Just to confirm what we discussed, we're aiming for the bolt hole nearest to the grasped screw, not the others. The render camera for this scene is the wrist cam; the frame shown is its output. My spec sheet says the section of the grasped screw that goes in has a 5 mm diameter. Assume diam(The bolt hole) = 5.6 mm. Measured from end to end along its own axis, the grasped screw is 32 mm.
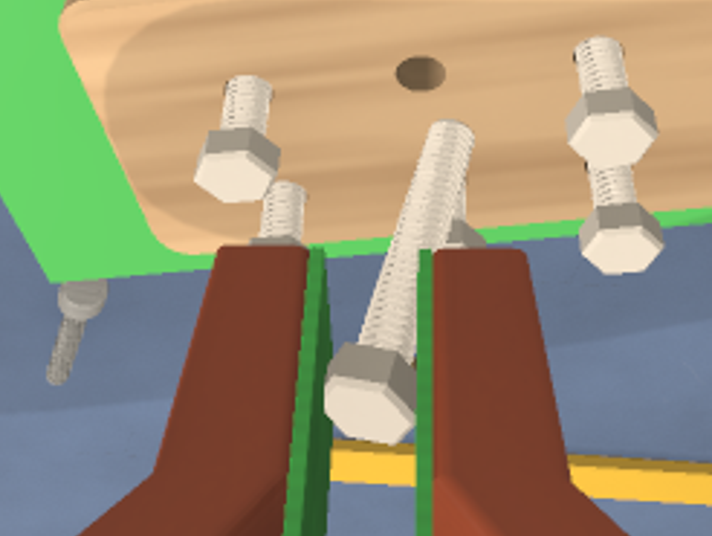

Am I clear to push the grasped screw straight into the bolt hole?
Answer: Not yet. Tilt the grasped screw's rear end 14° right and 4° away from the camera, pivoting on its tip. Shift the grasped screw 3.2 mm left. Then guide it straight in.
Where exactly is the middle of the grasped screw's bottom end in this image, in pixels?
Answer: (452, 134)
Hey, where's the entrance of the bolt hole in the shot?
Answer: (420, 74)
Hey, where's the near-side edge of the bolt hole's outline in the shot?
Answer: (420, 56)
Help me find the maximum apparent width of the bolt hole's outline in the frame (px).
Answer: 51
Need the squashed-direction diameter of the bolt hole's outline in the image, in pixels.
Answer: 35
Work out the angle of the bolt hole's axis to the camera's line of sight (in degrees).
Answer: 46
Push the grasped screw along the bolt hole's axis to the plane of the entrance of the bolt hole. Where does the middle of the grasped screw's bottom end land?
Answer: (450, 71)
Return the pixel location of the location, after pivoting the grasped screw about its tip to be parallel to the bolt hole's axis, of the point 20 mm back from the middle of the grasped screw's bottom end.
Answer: (457, 308)
